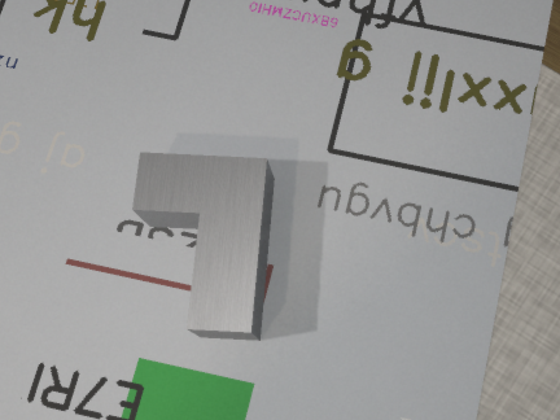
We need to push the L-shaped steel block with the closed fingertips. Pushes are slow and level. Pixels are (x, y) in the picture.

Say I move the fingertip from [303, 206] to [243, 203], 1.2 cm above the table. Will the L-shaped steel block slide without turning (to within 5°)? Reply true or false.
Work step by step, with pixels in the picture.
In the picture, it goes mostly left.
The center of mass is at [217, 233].
The push's line passes above the center of mass.
Pushing left, above the center of mass, turns it counterclockwise.
Answer: false
